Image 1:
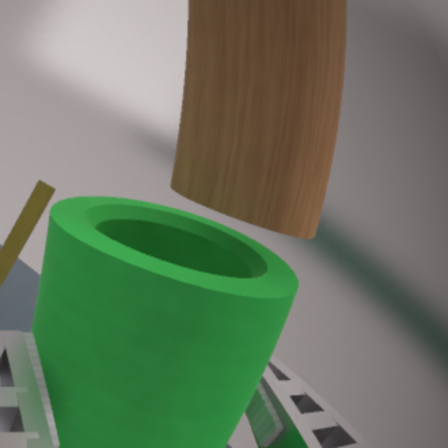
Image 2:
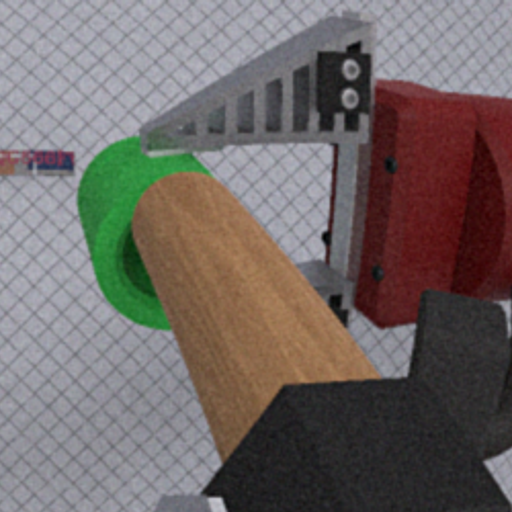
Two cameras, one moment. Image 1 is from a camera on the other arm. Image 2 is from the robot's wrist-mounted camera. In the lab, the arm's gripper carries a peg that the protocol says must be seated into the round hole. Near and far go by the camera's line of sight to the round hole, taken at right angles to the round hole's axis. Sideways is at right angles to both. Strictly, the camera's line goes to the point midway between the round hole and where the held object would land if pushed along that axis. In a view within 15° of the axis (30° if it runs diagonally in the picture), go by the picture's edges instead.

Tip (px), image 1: [243, 207]
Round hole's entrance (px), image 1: [177, 234]
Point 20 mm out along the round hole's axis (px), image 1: [200, 102]
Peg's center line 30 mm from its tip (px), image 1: [267, 16]
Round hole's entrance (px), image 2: [176, 257]
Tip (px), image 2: [186, 224]
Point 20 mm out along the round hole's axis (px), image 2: [196, 294]
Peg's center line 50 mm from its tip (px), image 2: [253, 333]
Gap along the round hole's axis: 6.2 mm
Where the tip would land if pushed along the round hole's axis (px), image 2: [180, 215]
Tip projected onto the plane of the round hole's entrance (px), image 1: [234, 244]
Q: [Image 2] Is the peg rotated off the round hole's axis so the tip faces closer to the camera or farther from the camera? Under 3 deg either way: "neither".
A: neither
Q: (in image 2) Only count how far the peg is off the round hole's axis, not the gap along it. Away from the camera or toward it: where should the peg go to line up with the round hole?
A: Away from it
